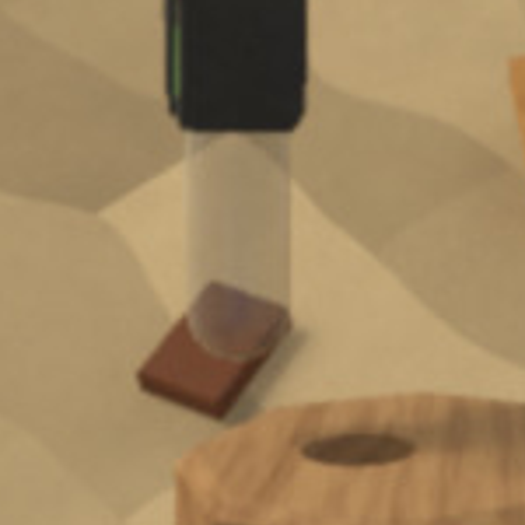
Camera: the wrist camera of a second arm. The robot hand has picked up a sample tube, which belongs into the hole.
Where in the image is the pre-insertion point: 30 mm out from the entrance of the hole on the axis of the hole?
(356,131)
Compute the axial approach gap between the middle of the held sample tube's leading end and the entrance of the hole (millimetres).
8.2 mm
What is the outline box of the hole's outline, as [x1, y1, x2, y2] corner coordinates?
[301, 433, 415, 466]
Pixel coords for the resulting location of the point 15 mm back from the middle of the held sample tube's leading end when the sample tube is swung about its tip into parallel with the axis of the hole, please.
(236,201)
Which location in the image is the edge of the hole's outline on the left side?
(301,451)
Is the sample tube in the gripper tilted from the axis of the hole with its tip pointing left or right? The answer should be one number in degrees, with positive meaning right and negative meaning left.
-0.7
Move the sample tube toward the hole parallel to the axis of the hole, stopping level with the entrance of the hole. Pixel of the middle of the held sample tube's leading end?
(240,441)
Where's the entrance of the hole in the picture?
(358,449)
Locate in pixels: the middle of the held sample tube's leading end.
(238,357)
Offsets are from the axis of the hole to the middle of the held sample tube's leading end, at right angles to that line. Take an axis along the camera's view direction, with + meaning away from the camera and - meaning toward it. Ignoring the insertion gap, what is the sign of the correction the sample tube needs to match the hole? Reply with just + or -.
-
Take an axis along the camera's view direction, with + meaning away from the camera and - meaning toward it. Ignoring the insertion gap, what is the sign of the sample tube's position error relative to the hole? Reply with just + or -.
+
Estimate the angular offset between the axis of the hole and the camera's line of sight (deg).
73.4 degrees
